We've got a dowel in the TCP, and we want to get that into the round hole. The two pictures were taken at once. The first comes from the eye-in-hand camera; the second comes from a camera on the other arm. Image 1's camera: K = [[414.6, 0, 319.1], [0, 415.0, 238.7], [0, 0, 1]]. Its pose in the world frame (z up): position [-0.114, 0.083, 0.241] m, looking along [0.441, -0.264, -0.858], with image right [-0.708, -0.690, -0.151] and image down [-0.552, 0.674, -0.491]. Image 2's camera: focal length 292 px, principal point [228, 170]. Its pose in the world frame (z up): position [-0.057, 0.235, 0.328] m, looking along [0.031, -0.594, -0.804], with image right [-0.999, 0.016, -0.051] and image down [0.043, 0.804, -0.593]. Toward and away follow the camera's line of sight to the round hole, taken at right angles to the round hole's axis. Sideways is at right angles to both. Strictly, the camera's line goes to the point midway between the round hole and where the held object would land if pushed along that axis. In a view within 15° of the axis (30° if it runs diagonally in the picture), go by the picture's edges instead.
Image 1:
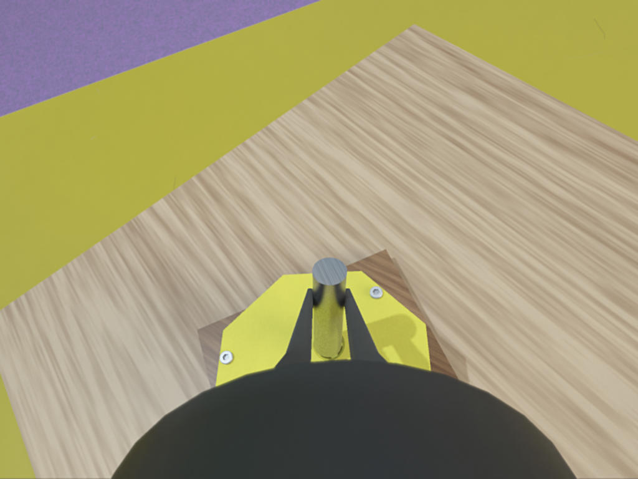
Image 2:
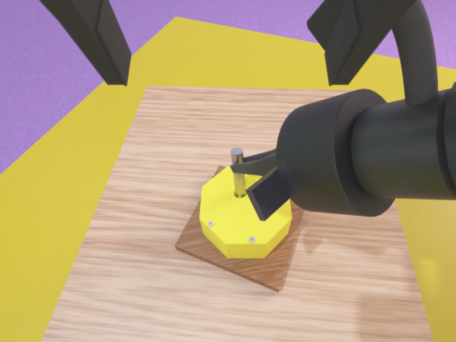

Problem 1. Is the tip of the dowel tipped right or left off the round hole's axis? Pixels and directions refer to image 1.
Left
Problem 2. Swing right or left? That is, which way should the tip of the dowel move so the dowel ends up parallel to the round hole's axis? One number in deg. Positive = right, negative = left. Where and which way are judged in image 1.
+13
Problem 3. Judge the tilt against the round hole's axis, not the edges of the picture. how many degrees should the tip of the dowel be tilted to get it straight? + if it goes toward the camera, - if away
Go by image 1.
-8°
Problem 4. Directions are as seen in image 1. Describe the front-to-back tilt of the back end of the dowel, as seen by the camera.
Leaning away from the camera
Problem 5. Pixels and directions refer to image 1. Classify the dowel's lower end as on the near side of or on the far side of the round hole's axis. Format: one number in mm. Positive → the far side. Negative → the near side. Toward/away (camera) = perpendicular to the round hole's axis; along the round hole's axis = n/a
-1.4
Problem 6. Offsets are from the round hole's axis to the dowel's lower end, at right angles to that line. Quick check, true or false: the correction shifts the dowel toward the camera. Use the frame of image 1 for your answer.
False
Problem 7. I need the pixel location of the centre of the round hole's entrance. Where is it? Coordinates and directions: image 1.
[328, 344]
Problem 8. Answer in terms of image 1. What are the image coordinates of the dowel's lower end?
[327, 344]
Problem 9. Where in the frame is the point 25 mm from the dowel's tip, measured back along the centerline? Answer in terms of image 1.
[328, 314]
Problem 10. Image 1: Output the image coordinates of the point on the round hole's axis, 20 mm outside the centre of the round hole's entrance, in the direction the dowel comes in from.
[322, 331]
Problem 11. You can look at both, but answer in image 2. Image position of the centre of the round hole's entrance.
[239, 192]
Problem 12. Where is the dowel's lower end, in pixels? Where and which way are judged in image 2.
[240, 191]
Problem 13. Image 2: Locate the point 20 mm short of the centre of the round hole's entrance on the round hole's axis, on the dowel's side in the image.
[239, 182]
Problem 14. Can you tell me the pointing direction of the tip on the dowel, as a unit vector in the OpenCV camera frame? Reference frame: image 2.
[0.10, 0.78, 0.62]
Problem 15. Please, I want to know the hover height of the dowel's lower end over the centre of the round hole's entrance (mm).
5.1 mm
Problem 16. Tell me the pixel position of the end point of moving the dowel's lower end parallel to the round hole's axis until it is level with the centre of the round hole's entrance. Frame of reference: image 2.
[240, 193]
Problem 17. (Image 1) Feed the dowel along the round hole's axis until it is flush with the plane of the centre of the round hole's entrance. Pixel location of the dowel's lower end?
[329, 347]
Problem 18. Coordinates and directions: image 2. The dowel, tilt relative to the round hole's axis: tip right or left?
Right
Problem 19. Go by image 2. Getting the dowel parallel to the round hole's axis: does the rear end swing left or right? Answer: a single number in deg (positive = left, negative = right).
-3
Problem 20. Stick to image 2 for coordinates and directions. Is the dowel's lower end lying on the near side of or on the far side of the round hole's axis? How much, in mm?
Near side, 1.0 mm
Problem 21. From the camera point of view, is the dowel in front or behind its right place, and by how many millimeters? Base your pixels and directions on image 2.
In front, 1.0 mm
